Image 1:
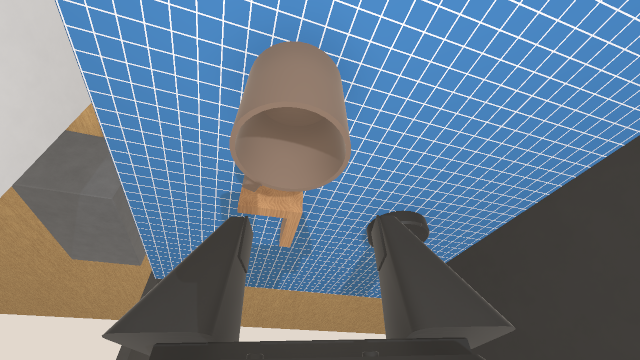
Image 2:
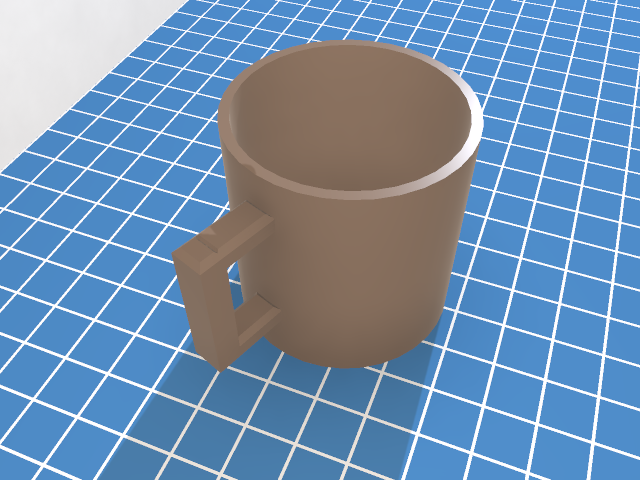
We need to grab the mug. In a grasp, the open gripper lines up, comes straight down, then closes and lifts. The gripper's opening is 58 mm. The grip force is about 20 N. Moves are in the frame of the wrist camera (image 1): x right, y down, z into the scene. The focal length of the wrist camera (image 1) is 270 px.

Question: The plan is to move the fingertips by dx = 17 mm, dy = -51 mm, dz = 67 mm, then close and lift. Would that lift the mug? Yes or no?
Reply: Yes

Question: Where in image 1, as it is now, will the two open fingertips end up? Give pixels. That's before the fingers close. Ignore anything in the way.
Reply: (298, 138) and (378, 138)

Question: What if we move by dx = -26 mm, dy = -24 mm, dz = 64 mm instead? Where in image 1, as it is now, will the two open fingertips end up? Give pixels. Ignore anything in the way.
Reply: (236, 176) and (319, 176)

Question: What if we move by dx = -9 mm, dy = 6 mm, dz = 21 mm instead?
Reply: (244, 228) and (350, 228)

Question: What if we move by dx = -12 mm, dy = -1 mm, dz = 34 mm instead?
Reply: (245, 213) and (342, 212)

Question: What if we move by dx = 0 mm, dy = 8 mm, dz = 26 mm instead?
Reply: (262, 231) and (364, 230)

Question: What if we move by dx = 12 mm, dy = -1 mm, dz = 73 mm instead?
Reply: (292, 207) and (371, 207)

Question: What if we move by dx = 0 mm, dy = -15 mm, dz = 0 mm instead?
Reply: (250, 193) and (373, 193)
